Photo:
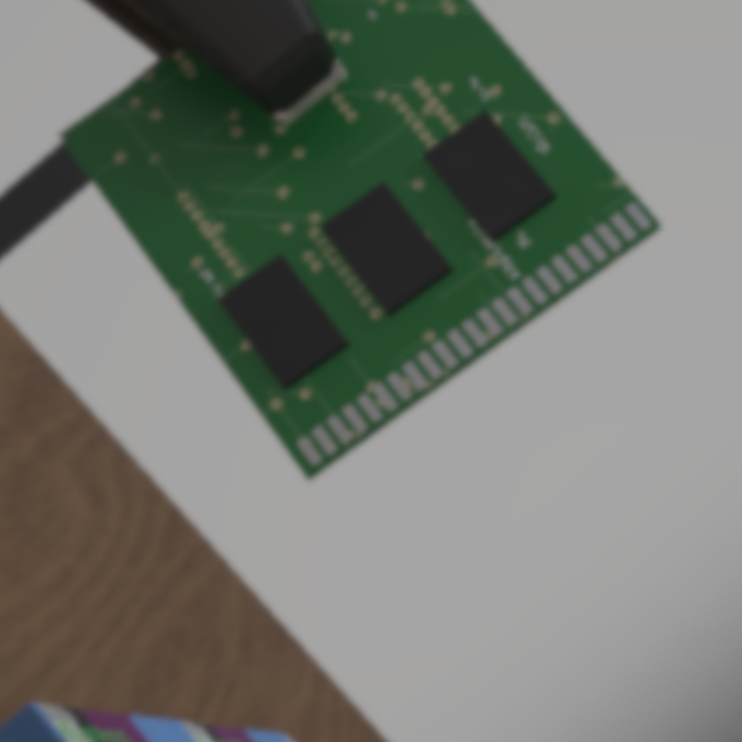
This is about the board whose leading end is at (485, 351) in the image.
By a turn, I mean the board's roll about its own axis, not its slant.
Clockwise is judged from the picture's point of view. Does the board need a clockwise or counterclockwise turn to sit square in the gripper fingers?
Counterclockwise
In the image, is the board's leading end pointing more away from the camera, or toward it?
Toward
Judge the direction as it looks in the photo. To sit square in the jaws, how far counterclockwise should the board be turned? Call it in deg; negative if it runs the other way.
7
